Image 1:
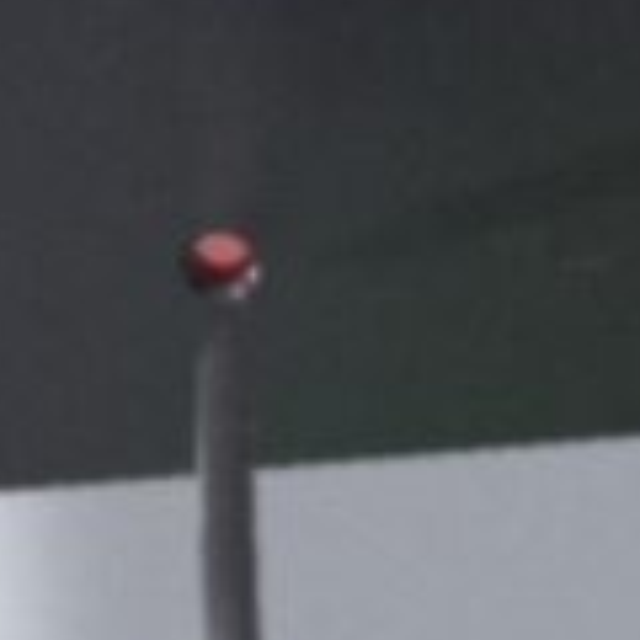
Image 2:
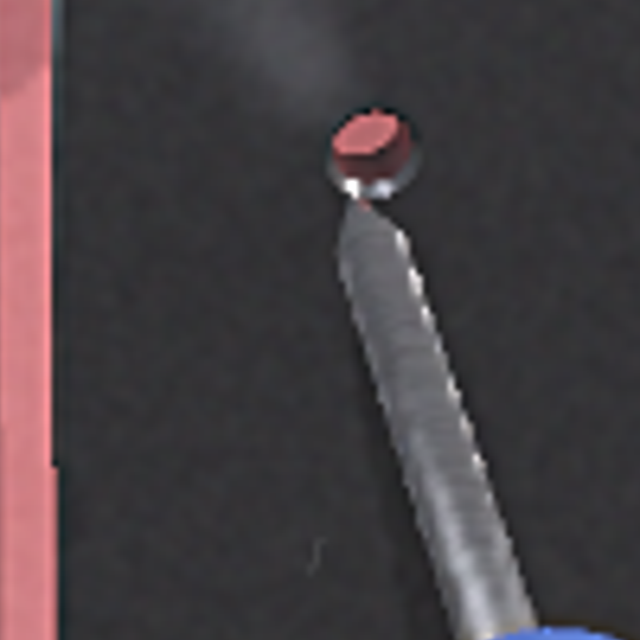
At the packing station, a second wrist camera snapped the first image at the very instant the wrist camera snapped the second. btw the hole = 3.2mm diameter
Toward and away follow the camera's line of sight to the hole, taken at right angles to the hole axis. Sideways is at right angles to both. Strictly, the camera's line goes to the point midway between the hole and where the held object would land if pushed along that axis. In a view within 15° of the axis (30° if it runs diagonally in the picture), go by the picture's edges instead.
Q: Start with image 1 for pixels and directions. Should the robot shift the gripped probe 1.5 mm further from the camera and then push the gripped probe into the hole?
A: Not yet. That move goes the wrong way. Swing the gripped probe's rear end 3.8 degrees to the left, pivoting on its tip. Move the gripped probe 1.5 mm nearer to the camera. Then slide it straight in.
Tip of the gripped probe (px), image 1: (222, 329)
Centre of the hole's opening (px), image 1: (219, 266)
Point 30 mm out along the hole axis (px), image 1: (183, 614)
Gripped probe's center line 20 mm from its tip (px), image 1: (228, 562)
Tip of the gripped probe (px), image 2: (354, 199)
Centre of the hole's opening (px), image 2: (374, 153)
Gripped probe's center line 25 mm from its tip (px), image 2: (473, 563)
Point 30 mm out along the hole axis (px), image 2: (542, 536)
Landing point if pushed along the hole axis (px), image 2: (336, 157)
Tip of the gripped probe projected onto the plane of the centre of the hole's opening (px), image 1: (226, 292)
